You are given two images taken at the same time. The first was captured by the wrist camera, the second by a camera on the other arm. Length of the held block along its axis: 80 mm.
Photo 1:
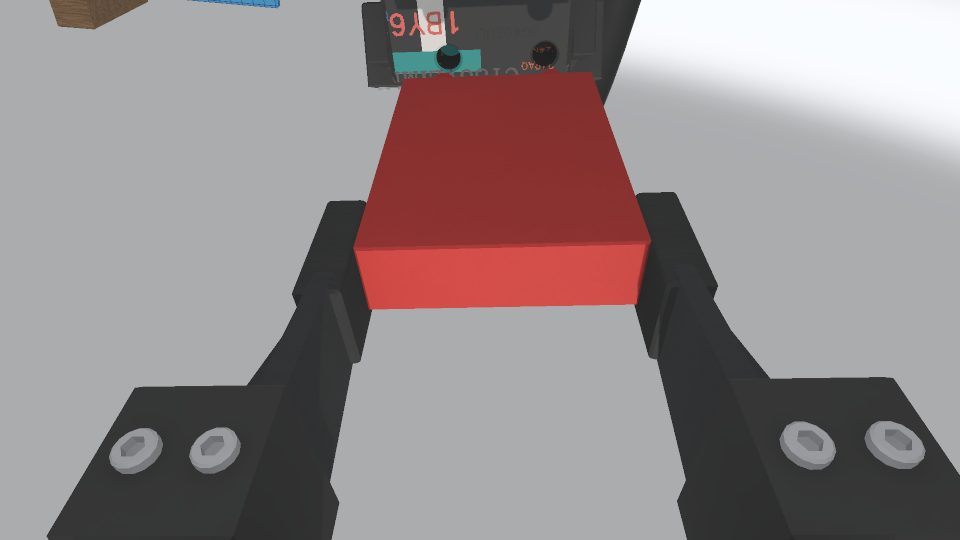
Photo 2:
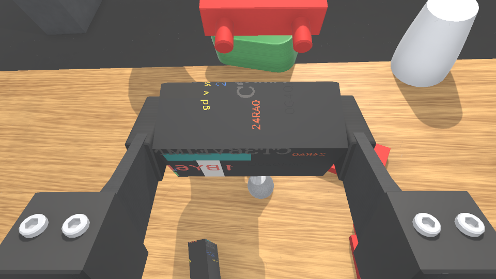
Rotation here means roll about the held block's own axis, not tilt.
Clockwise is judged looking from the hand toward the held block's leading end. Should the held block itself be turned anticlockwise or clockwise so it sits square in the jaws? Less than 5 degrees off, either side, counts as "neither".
neither

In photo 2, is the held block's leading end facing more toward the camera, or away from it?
toward

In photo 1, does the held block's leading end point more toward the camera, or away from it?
away
